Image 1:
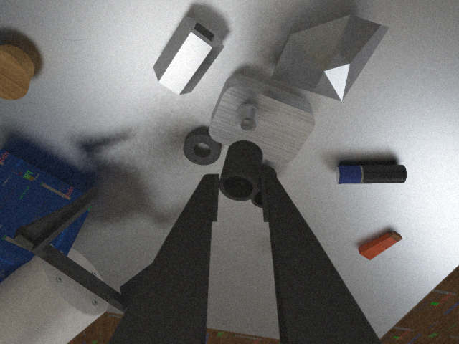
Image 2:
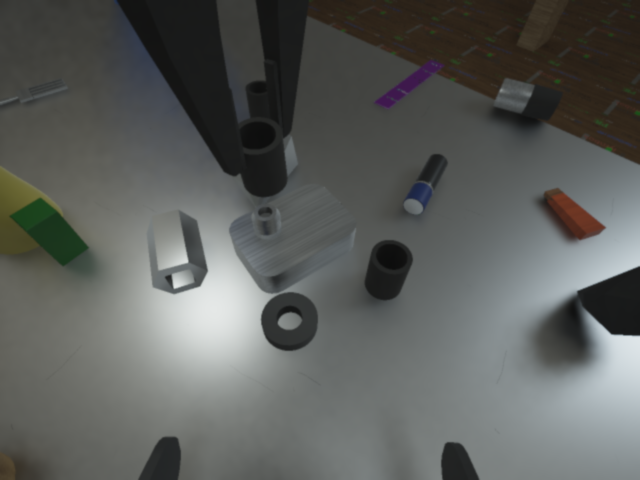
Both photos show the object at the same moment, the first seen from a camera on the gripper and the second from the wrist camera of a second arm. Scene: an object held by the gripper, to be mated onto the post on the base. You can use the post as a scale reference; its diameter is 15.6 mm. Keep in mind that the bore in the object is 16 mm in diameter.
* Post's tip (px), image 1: [246, 125]
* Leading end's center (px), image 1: [245, 154]
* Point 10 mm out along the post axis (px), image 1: [246, 134]
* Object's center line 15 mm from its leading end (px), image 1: [241, 171]
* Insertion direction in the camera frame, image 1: [0.06, -0.64, 0.77]
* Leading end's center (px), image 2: [265, 179]
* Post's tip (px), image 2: [265, 212]
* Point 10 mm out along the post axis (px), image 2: [263, 199]
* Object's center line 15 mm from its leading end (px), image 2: [260, 157]
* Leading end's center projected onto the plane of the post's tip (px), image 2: [270, 215]
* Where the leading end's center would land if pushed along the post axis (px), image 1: [246, 130]
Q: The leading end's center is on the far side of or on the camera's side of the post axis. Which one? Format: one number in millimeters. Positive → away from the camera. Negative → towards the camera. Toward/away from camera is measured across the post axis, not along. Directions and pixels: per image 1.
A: 4
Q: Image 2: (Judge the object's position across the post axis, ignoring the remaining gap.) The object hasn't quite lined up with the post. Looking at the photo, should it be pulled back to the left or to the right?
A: It should be pulled back to the left.
